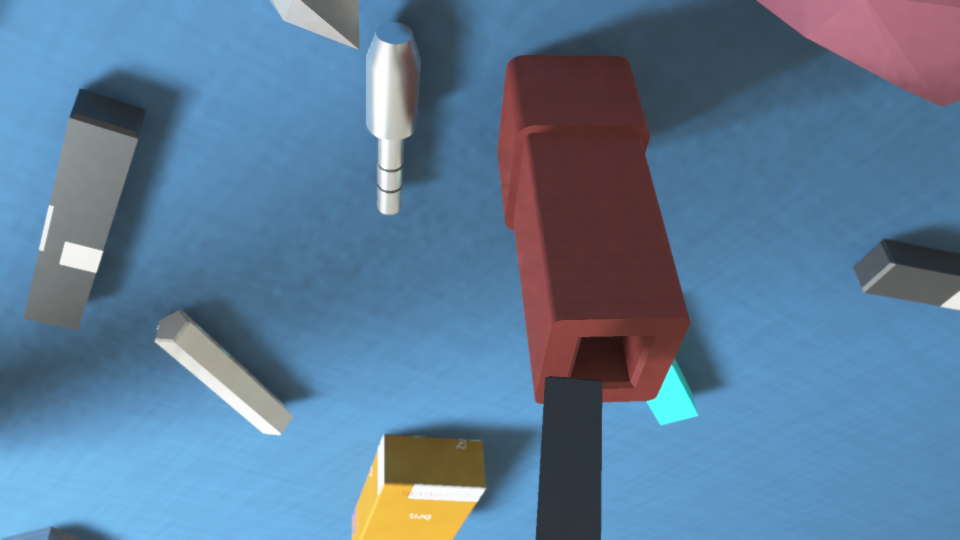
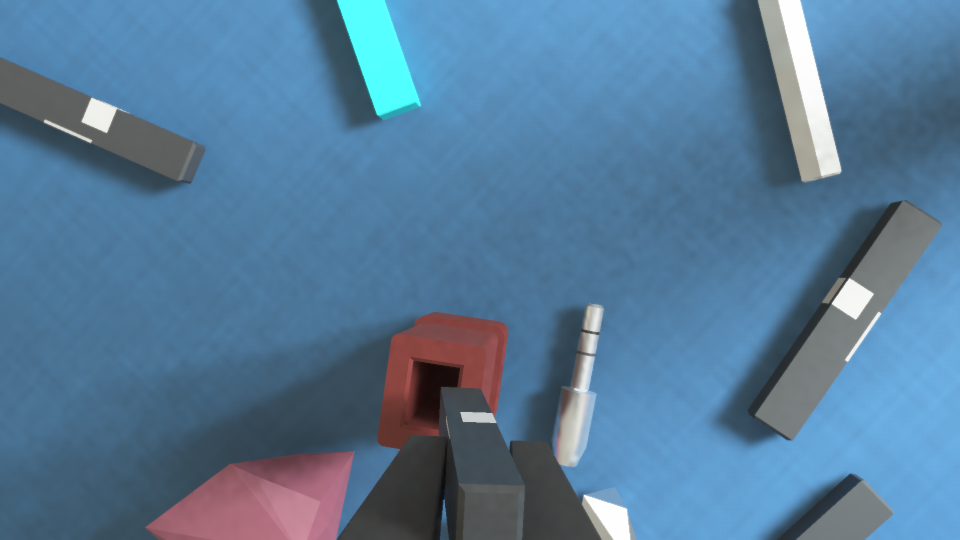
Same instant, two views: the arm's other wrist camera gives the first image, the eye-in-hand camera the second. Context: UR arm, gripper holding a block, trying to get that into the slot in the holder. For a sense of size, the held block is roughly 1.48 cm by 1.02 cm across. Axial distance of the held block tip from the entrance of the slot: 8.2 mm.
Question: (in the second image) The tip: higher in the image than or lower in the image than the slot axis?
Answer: lower

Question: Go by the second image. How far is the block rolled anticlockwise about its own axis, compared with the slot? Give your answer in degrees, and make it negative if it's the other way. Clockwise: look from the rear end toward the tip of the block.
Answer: 5.2

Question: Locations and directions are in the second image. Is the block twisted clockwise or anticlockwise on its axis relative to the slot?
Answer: anticlockwise

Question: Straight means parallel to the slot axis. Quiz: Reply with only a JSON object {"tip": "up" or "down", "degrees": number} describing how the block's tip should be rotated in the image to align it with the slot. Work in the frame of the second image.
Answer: {"tip": "down", "degrees": 1.7}

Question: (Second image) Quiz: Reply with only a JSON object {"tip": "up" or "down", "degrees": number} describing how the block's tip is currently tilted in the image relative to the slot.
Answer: {"tip": "up", "degrees": 1.7}

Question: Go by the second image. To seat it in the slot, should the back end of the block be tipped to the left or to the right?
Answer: left

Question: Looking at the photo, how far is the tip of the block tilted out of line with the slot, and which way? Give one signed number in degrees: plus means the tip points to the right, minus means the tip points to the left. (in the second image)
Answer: -9.3°
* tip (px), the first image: [571, 396]
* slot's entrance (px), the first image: [608, 363]
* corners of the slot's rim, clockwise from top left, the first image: [582, 339], [649, 338], [631, 385], [569, 387]
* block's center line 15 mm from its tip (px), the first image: [568, 470]
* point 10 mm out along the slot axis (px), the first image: [616, 409]
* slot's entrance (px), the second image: [431, 396]
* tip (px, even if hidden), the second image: [459, 415]
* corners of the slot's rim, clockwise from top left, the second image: [412, 360], [459, 368], [450, 432], [403, 425]
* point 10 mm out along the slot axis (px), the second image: [426, 402]
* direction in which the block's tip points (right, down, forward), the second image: [-0.08, -0.03, 1.00]
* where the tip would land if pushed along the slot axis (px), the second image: [462, 410]
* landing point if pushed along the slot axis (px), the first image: [565, 358]

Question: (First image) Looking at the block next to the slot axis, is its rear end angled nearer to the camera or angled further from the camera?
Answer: nearer

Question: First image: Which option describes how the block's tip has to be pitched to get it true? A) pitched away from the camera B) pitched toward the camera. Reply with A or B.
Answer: B
